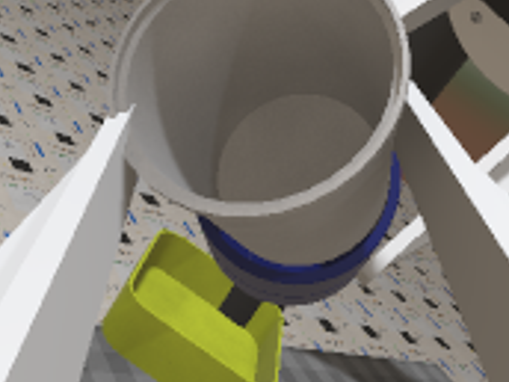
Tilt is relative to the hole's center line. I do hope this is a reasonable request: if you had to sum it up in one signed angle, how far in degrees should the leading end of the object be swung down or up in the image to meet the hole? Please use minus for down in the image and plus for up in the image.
+6°
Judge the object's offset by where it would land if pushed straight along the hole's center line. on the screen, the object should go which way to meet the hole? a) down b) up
b
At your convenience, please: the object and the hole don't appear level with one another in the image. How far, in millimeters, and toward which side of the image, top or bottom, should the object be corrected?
Toward the top, 2.2 mm
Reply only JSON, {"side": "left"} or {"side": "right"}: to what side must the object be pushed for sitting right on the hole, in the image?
{"side": "left"}
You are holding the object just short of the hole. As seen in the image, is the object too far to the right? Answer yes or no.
Yes
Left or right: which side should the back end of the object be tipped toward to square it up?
Right
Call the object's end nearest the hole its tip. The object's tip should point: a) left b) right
a
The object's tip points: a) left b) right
b
